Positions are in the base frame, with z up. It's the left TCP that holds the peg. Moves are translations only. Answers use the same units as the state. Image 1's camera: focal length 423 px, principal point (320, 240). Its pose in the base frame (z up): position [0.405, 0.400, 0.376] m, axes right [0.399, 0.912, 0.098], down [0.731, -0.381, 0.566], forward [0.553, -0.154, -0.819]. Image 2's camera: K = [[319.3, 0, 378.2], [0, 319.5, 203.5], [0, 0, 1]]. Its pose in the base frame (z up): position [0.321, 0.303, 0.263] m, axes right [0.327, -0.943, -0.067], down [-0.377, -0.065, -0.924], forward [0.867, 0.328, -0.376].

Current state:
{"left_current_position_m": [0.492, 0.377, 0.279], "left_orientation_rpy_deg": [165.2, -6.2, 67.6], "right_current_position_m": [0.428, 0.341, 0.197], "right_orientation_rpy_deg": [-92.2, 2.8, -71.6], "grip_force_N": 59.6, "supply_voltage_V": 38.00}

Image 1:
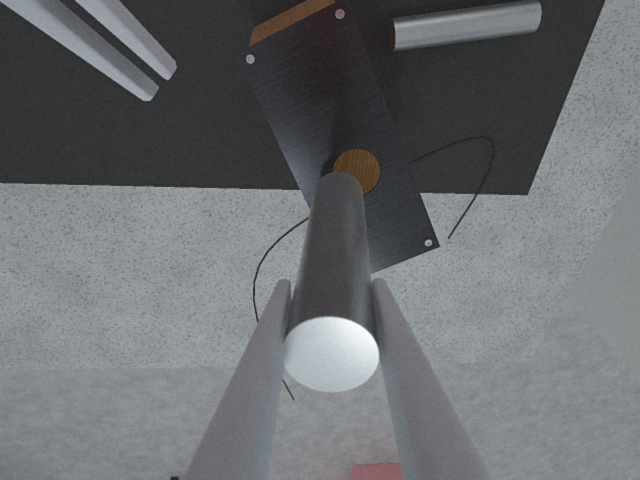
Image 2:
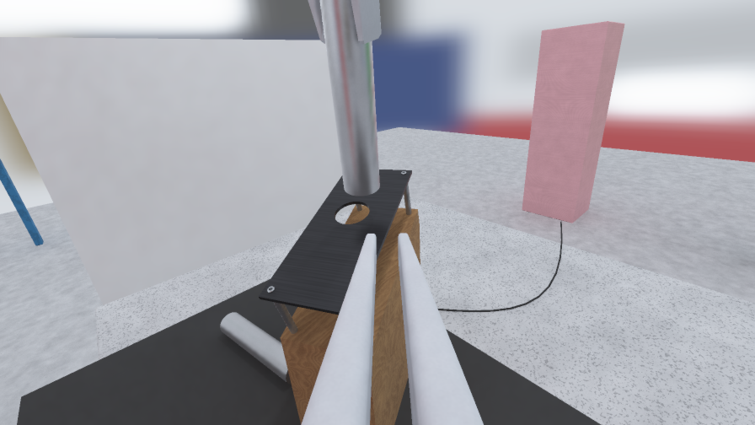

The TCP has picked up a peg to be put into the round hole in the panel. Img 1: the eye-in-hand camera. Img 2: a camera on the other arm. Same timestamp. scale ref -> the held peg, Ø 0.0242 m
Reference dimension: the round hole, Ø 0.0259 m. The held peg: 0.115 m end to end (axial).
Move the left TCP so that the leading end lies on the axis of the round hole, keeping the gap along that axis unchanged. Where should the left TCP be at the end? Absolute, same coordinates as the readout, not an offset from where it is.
[0.491, 0.389, 0.279]
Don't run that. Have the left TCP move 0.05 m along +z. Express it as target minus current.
[0.000, 0.000, 0.050]
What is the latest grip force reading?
59.6 N
